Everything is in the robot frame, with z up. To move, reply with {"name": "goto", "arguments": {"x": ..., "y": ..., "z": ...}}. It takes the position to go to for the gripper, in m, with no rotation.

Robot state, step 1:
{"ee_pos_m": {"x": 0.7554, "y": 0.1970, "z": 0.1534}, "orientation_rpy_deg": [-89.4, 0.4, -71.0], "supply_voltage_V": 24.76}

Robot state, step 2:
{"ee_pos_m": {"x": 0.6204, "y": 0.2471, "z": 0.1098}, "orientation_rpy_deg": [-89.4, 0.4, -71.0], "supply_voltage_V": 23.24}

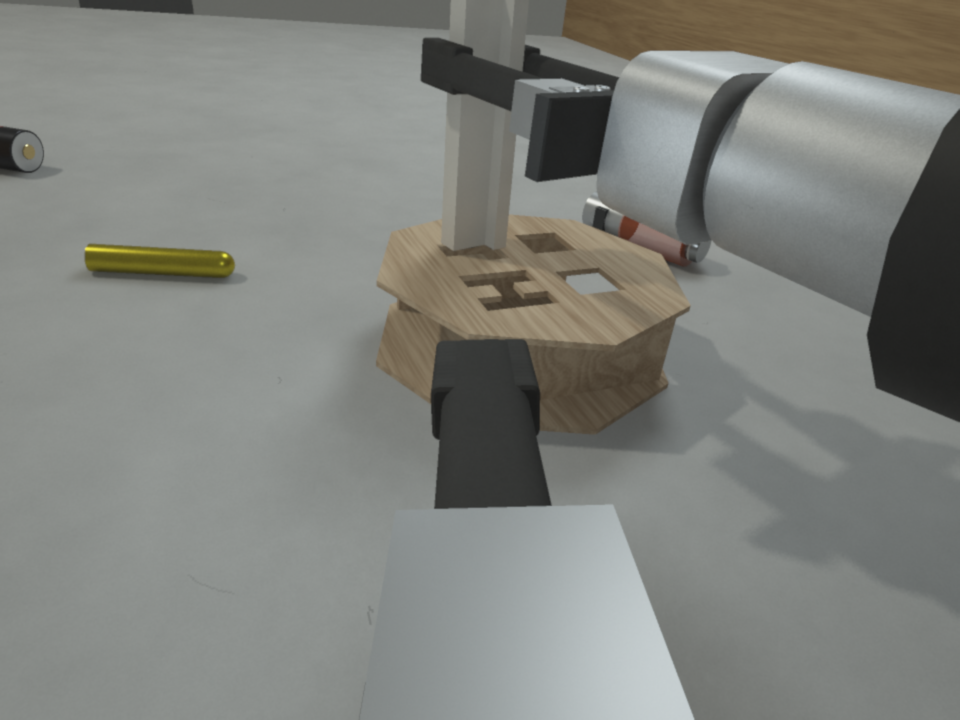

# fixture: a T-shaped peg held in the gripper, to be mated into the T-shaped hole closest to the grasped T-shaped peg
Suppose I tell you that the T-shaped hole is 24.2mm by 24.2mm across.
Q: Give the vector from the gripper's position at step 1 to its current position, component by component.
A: {"x": -0.1350, "y": 0.0501, "z": -0.0436}

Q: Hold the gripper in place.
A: {"name": "goto", "arguments": {"x": 0.6204, "y": 0.2471, "z": 0.1098}}

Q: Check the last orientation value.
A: [-89.4, 0.4, -71.0]

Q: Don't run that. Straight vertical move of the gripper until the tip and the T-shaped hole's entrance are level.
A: {"name": "goto", "arguments": {"x": 0.6204, "y": 0.2471, "z": 0.1088}}
